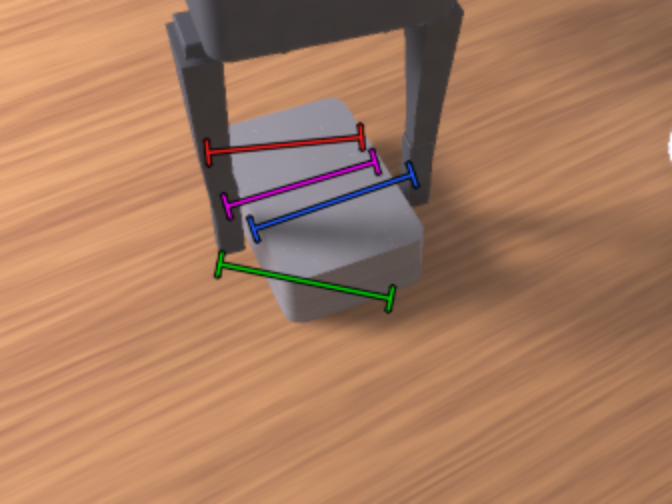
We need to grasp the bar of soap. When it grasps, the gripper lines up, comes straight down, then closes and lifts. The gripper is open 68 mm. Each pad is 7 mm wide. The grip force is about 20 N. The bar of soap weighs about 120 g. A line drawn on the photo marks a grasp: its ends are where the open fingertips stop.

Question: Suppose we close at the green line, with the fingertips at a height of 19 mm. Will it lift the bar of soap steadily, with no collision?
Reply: No
